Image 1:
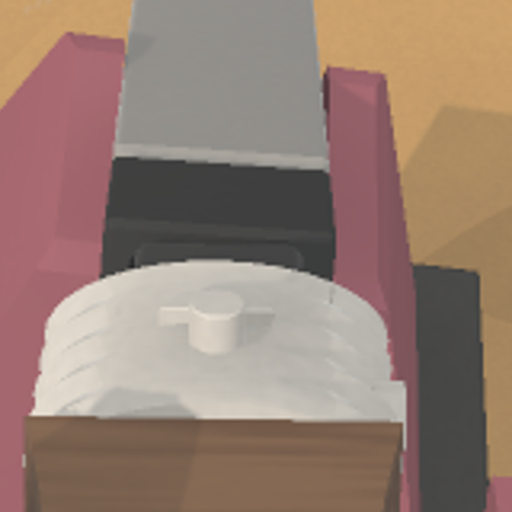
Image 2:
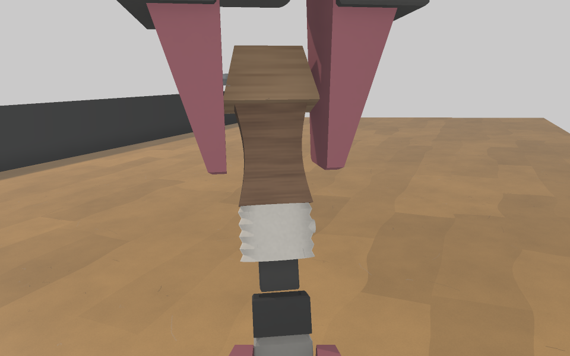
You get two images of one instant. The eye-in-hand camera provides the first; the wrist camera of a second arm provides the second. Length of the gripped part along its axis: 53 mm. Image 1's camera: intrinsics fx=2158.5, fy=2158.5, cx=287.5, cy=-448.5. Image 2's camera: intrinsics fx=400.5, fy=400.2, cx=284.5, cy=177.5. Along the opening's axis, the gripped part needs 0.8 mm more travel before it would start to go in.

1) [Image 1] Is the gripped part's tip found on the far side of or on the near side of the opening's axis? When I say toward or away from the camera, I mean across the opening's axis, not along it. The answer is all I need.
near side

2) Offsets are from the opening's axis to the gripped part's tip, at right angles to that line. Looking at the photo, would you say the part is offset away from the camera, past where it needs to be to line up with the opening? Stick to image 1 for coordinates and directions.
No

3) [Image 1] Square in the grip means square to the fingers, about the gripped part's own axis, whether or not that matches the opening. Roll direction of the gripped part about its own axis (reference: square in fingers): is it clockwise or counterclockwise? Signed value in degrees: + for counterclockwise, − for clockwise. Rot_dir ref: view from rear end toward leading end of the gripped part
0

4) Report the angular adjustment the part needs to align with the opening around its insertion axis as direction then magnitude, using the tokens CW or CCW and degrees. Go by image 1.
CW 3

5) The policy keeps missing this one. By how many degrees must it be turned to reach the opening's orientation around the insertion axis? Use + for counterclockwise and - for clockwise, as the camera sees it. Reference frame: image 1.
-3°
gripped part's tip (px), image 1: (218, 270)
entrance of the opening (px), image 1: (216, 288)
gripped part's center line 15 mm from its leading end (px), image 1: (214, 436)
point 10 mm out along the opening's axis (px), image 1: (214, 394)
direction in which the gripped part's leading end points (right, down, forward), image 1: [-0.02, -0.16, 0.99]
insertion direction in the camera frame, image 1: [-0.02, -0.16, 0.99]
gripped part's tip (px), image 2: (279, 289)
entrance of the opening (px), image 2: (280, 294)
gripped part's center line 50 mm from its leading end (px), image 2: (267, 66)
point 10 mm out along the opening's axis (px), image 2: (277, 247)
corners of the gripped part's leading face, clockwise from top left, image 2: (260, 289), (296, 286), (299, 289), (261, 292)
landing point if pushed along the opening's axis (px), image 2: (279, 293)
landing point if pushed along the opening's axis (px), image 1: (218, 262)

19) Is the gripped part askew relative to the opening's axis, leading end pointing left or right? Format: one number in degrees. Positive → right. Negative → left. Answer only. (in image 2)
0
